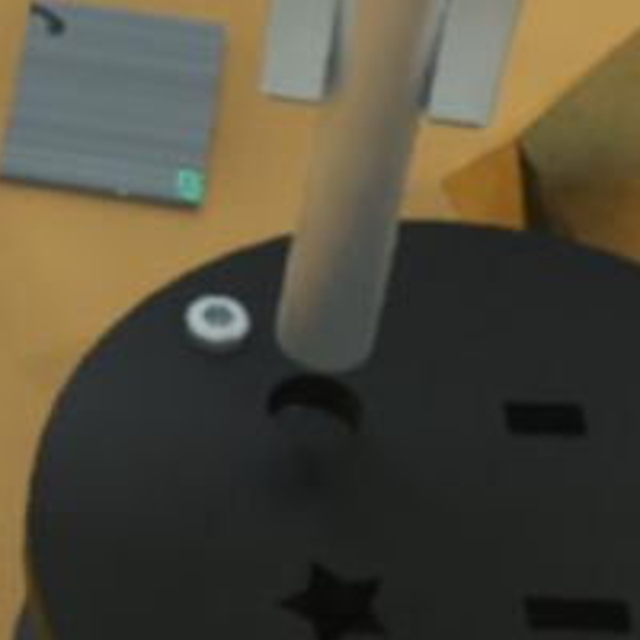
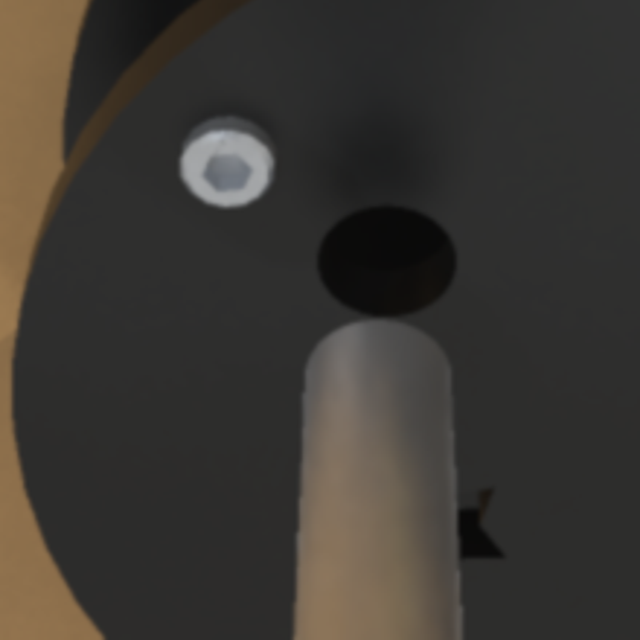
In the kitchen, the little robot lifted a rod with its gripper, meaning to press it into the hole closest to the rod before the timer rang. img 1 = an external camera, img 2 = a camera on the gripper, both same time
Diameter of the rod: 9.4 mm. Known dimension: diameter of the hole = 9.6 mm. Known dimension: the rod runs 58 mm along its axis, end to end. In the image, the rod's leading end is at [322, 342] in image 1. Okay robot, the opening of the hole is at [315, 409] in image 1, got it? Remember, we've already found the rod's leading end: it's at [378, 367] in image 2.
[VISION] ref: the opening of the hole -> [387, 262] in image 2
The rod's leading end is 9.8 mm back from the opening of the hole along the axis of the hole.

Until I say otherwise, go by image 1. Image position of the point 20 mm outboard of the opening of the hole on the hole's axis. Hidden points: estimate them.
[344, 268]
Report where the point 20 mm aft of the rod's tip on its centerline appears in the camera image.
[352, 194]
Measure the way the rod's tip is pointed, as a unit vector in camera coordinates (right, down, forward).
[-0.05, 0.71, 0.70]
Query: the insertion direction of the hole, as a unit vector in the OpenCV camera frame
[-0.05, 0.71, 0.70]
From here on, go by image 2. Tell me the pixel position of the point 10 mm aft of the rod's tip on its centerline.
[378, 485]
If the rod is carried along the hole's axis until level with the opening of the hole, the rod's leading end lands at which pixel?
[378, 264]
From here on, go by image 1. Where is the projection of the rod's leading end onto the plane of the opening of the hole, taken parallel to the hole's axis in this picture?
[308, 410]
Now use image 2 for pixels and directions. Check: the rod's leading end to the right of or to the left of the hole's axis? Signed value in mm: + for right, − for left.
-0.6
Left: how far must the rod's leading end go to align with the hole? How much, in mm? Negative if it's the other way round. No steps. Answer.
-0.6
